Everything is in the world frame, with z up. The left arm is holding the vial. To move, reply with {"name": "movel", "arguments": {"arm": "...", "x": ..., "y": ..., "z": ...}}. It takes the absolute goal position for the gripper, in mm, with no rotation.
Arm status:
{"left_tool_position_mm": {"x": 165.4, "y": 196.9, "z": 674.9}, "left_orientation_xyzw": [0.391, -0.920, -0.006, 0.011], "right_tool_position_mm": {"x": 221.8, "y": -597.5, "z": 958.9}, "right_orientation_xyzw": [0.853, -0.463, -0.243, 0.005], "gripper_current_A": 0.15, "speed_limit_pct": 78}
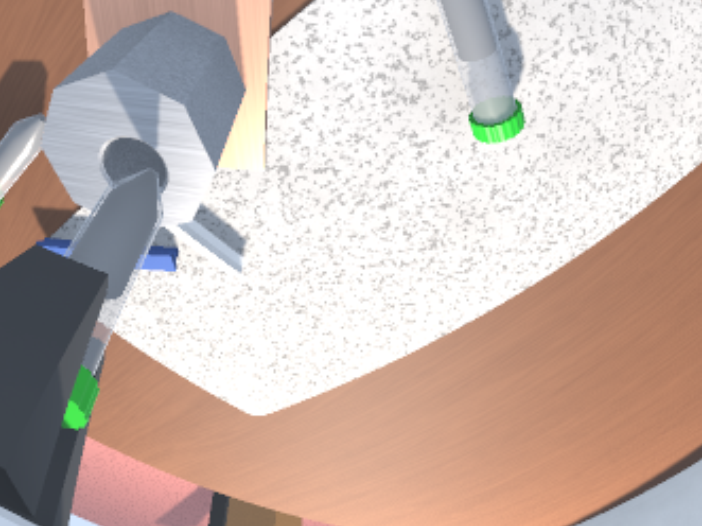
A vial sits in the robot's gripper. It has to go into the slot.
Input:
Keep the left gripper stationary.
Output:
{"name": "movel", "arguments": {"arm": "left", "x": 165.4, "y": 196.9, "z": 674.9}}

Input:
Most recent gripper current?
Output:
0.15 A

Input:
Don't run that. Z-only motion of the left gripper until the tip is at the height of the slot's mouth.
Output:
{"name": "movel", "arguments": {"arm": "left", "x": 165.4, "y": 196.9, "z": 669.7}}
